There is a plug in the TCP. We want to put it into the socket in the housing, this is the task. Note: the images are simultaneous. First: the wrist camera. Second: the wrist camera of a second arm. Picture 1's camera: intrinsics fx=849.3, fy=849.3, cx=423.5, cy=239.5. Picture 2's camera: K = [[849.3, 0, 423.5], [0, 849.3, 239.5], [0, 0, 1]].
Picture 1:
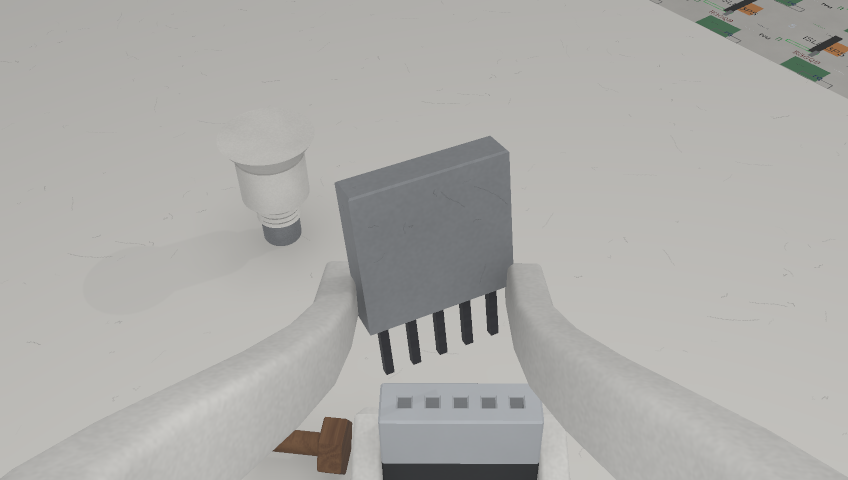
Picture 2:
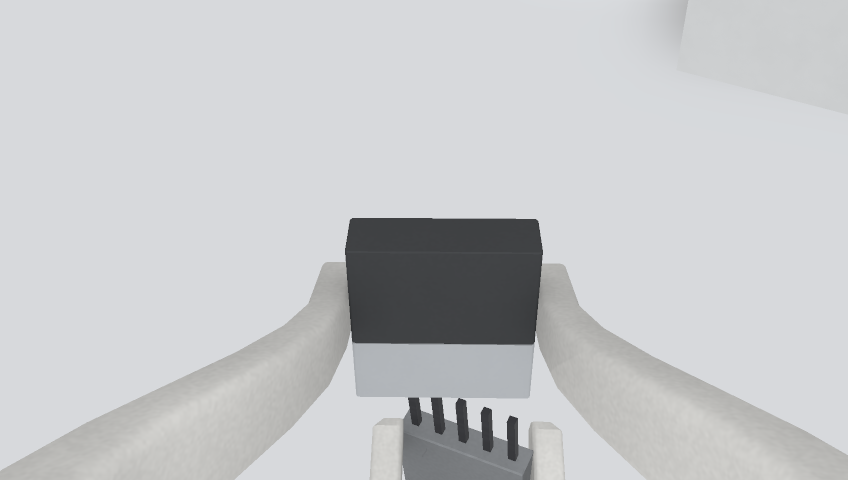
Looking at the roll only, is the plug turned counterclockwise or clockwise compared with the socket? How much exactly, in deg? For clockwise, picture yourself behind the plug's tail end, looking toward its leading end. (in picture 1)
25.3° counterclockwise
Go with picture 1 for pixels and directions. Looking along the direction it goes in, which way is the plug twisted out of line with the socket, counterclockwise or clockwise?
It's twisted 25.3° counterclockwise out of line.
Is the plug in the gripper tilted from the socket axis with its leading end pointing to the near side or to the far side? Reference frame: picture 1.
Near side
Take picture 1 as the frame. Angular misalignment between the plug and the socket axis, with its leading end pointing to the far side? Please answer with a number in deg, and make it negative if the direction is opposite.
-5.9
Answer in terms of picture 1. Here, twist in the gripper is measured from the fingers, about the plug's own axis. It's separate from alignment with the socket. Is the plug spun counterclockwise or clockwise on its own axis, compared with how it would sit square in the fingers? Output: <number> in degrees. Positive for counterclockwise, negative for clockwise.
25.0
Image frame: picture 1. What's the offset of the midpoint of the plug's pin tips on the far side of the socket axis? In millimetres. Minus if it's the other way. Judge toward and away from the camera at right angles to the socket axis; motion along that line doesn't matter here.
4
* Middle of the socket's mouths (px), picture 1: (460, 401)
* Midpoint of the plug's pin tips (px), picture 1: (441, 351)
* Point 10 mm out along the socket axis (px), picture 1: (461, 365)
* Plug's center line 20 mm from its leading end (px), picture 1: (432, 260)
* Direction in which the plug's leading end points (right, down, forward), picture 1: [0.09, 0.81, 0.57]
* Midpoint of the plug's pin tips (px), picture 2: (460, 402)
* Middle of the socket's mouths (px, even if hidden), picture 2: (442, 379)
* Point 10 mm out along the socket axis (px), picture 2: (442, 419)
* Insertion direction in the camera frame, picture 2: [-0.01, -0.81, -0.59]
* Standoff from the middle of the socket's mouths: 9 mm
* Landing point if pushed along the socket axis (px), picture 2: (461, 364)
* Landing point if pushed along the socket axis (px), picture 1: (442, 385)
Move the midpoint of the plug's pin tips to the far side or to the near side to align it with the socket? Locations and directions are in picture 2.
Near side
